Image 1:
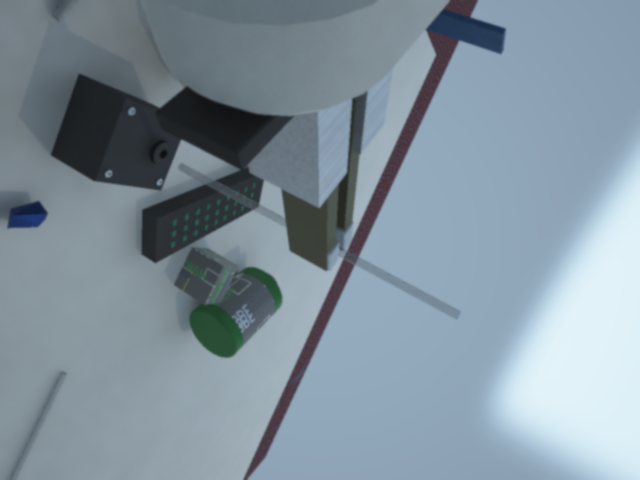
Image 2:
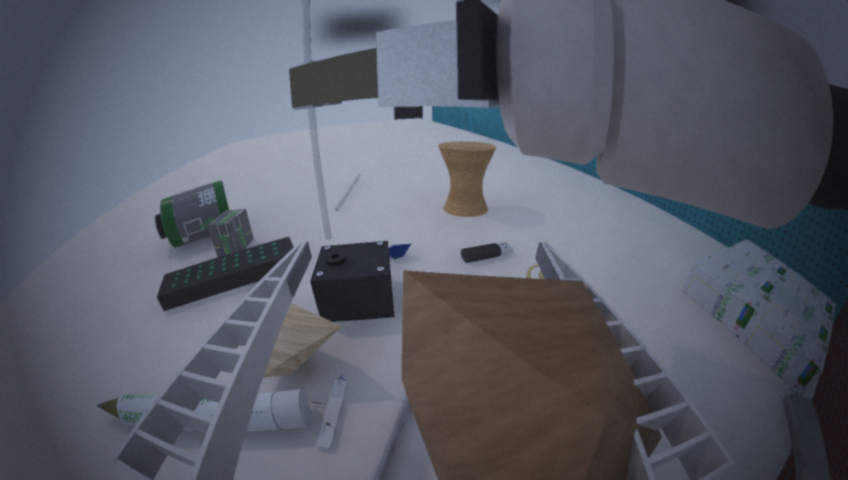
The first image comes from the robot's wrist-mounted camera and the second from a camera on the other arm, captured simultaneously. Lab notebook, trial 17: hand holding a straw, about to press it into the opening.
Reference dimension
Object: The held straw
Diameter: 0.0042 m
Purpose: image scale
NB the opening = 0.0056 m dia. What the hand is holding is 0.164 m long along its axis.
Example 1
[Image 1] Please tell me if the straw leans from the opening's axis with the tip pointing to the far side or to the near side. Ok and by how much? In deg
0°

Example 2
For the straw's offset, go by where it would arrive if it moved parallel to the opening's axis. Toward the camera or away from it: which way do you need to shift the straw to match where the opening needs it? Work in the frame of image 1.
Toward

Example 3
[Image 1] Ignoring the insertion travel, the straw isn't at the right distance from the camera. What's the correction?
Bring it closer to the camera.

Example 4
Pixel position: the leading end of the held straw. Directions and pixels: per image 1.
(180, 166)

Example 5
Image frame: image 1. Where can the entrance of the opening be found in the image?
(163, 154)

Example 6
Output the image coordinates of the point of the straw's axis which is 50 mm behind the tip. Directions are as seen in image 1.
(252, 205)

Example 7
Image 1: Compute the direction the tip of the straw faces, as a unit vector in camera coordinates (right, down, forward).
[-0.85, -0.45, 0.29]

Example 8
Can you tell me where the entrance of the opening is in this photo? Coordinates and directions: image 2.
(335, 256)

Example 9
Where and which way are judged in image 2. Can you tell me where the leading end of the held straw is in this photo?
(328, 238)

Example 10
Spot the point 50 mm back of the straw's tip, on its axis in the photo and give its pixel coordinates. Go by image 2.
(316, 159)

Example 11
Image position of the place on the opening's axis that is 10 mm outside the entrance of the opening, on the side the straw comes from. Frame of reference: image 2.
(332, 242)

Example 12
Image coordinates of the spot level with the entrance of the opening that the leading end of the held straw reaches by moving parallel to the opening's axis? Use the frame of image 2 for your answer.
(331, 255)

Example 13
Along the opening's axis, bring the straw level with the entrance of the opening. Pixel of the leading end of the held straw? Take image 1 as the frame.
(165, 158)
